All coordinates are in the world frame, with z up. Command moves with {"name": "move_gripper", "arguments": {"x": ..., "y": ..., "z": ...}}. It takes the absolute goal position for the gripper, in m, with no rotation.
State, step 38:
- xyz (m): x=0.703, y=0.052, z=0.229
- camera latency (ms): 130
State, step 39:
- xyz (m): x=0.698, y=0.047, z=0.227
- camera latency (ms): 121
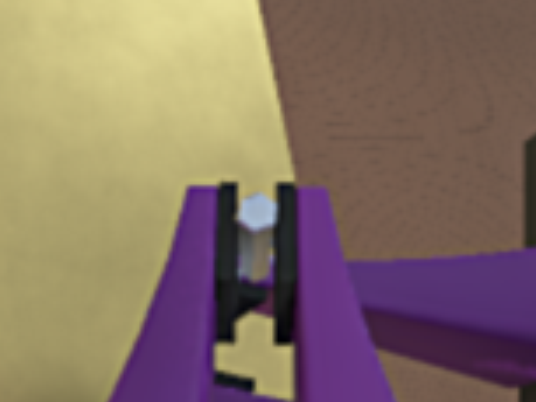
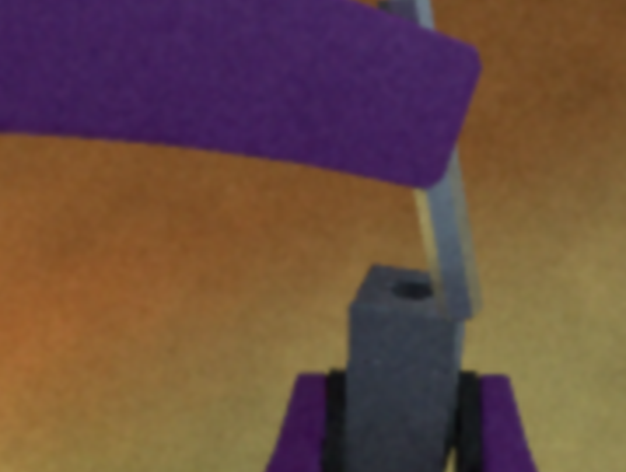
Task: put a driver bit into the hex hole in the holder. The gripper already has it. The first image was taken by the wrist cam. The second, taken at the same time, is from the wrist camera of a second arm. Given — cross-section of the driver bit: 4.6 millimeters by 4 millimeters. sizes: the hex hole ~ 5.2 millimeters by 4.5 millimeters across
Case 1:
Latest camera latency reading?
121 ms
